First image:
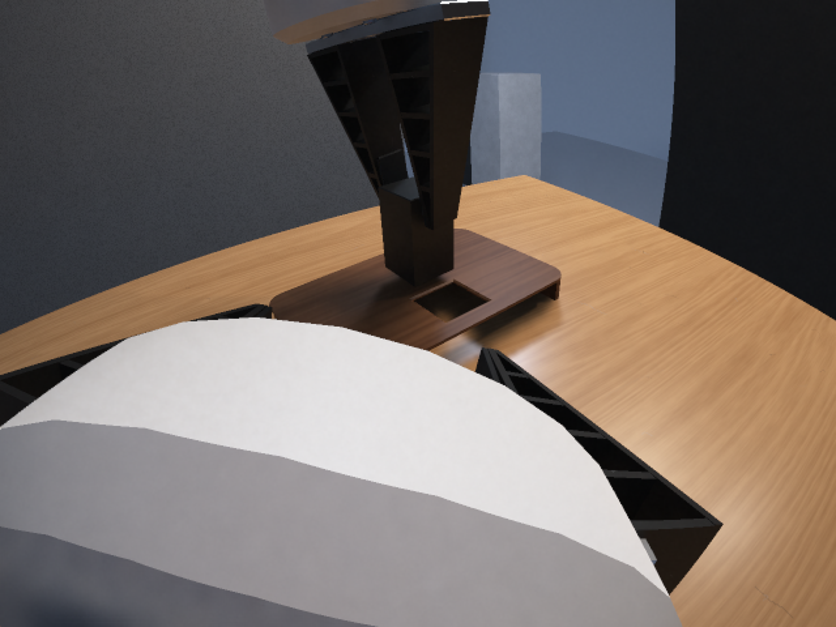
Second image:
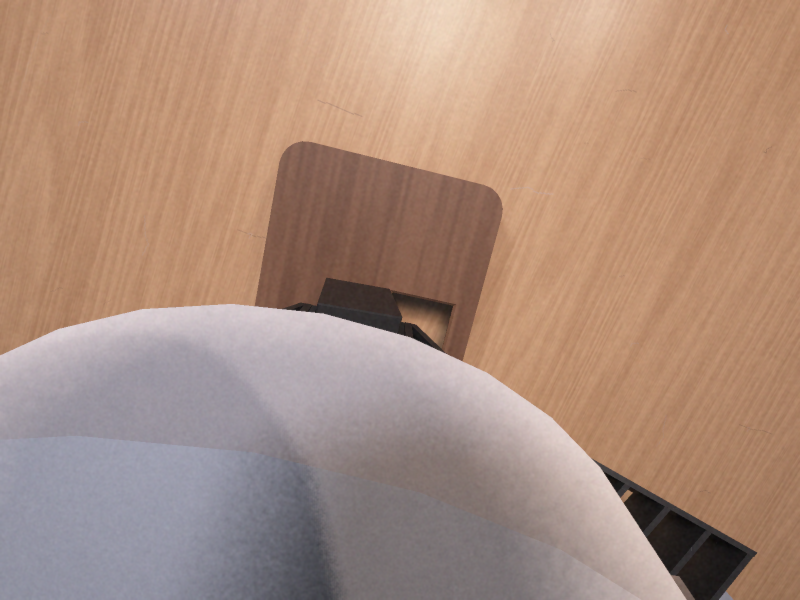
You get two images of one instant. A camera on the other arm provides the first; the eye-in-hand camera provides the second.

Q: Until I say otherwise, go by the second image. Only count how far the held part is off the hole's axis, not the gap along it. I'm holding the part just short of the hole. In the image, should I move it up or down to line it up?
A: down
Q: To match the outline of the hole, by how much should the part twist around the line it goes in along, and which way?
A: Clockwise, 2°.
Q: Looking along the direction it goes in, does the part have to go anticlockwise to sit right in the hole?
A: No
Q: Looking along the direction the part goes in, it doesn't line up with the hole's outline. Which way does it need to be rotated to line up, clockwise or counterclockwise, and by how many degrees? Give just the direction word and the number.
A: clockwise 2
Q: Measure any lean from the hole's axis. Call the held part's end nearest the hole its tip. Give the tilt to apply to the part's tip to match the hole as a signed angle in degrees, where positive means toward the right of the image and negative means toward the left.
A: +4°
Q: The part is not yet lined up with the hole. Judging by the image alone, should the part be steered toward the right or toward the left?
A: Toward the right
